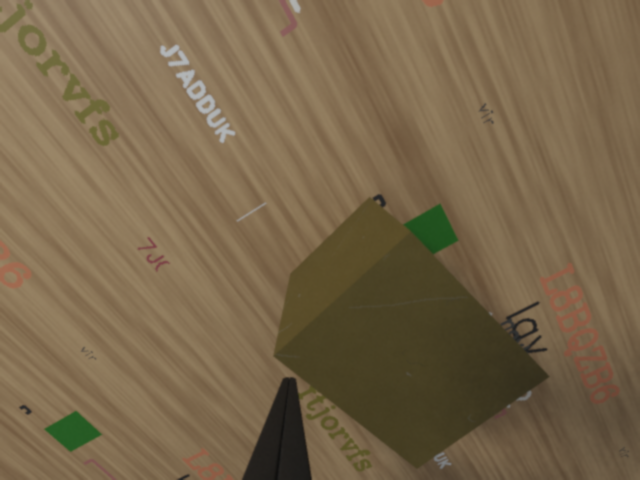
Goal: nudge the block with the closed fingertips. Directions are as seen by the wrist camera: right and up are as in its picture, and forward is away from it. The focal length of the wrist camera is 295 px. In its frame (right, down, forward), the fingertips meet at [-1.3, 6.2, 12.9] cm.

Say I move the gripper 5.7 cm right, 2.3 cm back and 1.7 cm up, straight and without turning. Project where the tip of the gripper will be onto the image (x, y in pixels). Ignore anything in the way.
[441, 365]

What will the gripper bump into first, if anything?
The block
